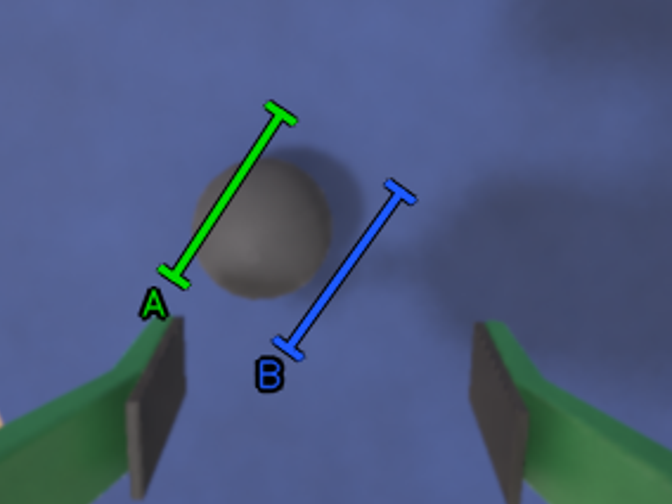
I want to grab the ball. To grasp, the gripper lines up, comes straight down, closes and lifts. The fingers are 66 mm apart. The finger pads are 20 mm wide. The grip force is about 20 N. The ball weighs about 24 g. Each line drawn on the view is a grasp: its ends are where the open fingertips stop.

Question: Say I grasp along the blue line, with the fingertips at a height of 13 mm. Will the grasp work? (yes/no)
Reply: no
